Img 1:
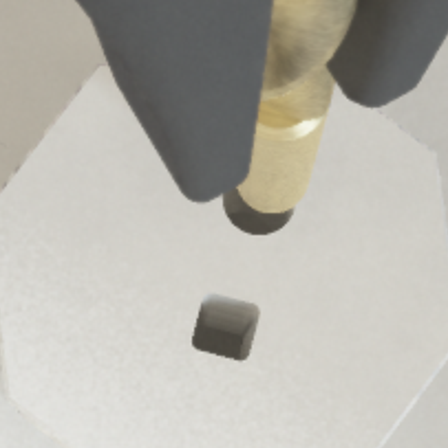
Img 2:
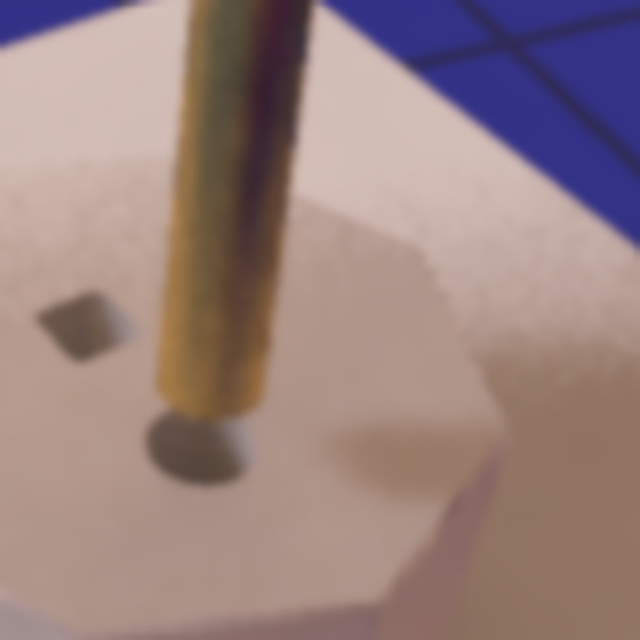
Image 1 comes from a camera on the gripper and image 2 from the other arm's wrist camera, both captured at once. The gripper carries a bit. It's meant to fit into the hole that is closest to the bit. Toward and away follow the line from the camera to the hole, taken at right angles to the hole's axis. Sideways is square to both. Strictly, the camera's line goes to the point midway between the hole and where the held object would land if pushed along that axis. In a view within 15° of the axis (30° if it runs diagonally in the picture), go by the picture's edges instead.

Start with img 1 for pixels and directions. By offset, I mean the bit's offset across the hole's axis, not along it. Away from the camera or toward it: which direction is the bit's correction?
Toward the camera.
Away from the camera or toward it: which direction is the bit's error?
Away from the camera.
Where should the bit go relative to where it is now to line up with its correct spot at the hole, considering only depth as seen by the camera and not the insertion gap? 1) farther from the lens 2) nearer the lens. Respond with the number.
2
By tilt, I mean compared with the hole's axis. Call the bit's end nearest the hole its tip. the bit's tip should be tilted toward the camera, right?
yes
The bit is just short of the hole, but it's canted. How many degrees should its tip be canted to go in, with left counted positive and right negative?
+3.1°
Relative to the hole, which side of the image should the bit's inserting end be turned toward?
Left
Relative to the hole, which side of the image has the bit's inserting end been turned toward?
Right
